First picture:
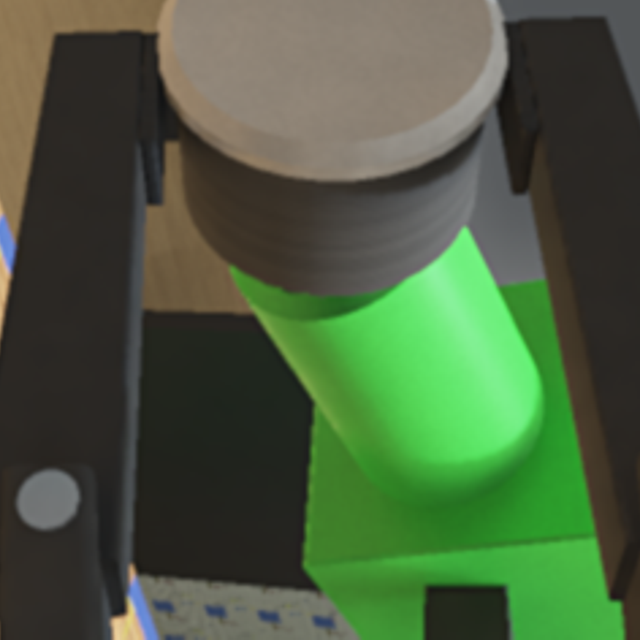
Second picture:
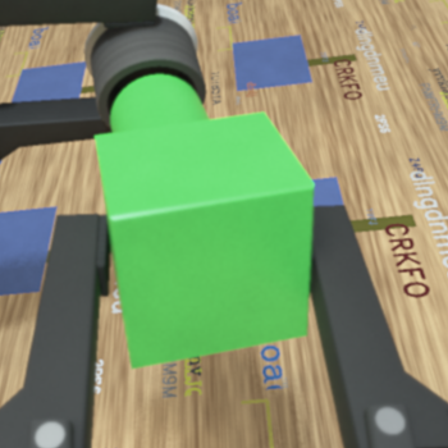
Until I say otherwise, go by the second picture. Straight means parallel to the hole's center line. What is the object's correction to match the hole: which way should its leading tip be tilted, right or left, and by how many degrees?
Right, 3.5 degrees
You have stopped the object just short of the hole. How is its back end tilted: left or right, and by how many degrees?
Right, 3.5°
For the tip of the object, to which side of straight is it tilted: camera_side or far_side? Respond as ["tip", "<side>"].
["tip", "far_side"]
